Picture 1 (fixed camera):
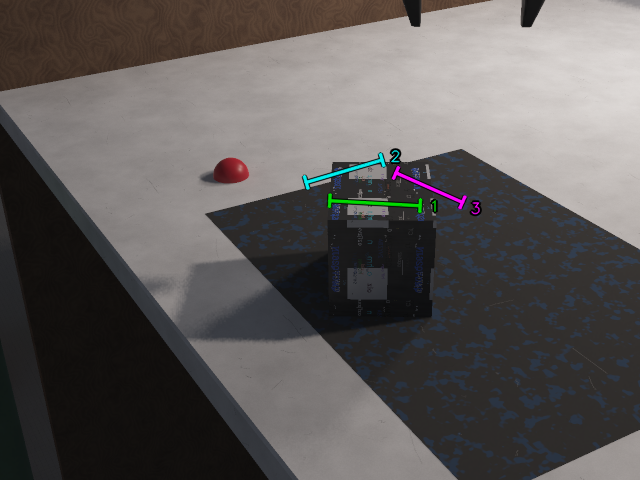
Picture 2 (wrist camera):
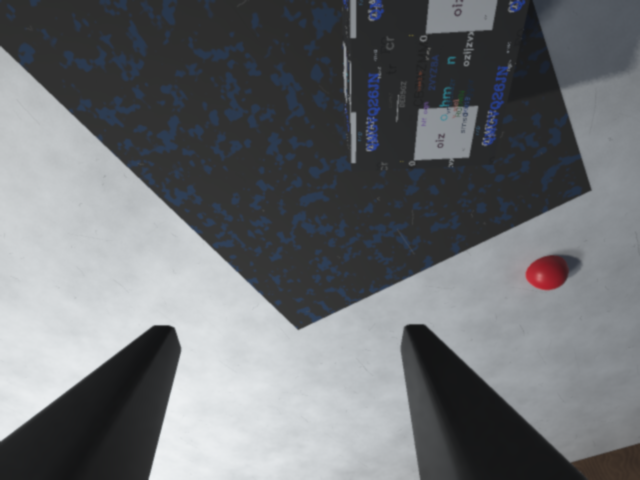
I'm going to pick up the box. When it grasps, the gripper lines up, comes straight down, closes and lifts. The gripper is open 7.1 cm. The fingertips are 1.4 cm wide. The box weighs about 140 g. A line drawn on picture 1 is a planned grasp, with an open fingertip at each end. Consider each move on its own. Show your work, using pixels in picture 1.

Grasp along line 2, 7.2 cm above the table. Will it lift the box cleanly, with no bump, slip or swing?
Open fingertips: [306, 182] and [382, 160]
Way in: clear.
The fingers overlap it by 0.7 cm from their tips.
They meet a corner or a slope.
That's too steep for friction to hold.
Answer: No

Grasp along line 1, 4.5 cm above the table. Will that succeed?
Open fingertips: [329, 200] and [420, 205]
Way in: a finger hits the box at [423, 163].
Answer: No
